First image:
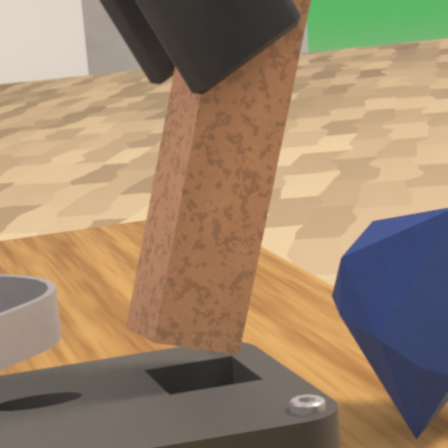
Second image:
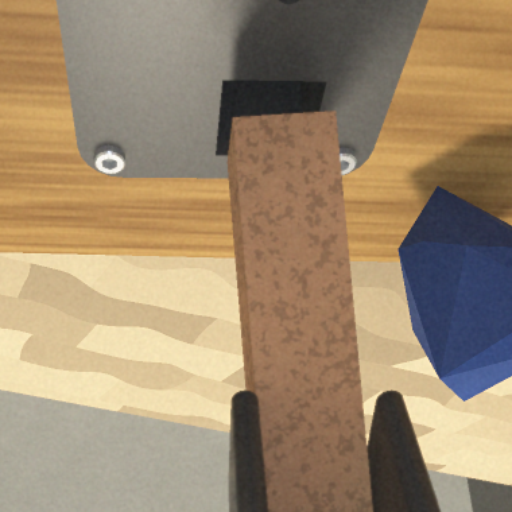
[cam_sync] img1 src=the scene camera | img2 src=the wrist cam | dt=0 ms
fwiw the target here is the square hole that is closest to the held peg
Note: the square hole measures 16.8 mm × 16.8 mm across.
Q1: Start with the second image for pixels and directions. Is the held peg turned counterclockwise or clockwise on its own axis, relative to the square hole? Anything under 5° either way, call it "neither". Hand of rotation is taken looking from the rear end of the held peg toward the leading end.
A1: neither
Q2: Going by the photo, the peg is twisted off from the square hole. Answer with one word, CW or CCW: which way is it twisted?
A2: CCW
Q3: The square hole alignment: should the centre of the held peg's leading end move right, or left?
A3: left
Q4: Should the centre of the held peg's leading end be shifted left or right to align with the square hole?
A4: left
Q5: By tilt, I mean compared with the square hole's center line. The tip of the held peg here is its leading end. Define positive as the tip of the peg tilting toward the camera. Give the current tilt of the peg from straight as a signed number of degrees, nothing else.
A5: 17.6
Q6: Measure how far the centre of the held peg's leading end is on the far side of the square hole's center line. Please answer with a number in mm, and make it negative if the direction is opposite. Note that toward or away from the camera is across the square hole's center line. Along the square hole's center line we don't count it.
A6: -2.8
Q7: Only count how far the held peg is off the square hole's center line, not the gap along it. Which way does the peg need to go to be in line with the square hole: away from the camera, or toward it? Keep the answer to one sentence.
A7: It needs to go away from the camera.
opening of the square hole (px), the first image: [201, 374]
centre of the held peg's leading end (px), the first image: [181, 340]
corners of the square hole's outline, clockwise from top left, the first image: [143, 370], [231, 355], [263, 379], [169, 394]
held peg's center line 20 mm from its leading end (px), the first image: [202, 229]
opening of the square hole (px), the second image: [268, 120]
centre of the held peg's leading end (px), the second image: [278, 138]
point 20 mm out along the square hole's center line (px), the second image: [276, 217]
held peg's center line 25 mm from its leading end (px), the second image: [291, 288]
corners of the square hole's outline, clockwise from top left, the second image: [222, 79], [327, 81], [308, 156], [215, 155]
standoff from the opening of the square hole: 6.6 mm
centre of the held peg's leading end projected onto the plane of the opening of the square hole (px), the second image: [275, 107]
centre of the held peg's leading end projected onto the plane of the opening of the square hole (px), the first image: [184, 376]
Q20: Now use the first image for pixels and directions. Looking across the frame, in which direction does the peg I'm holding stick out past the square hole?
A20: To the left.
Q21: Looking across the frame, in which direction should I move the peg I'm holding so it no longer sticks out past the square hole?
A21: To the right.
